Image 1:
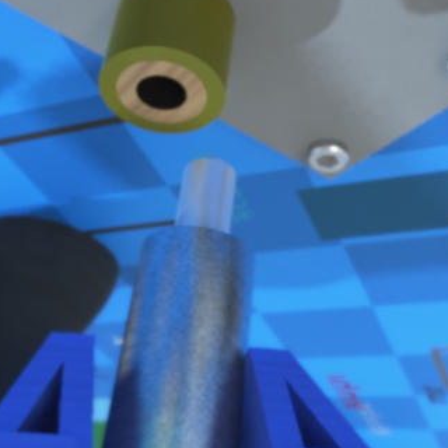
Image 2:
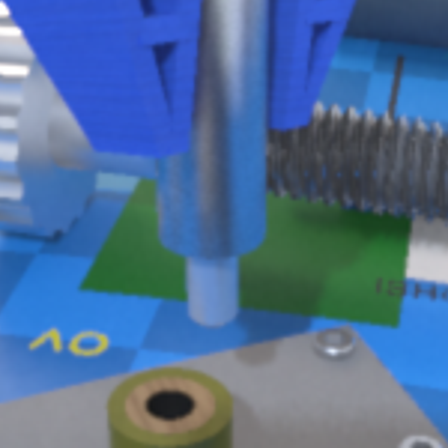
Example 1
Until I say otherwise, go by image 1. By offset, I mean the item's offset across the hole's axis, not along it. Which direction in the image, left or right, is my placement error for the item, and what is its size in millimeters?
Right, 7 mm
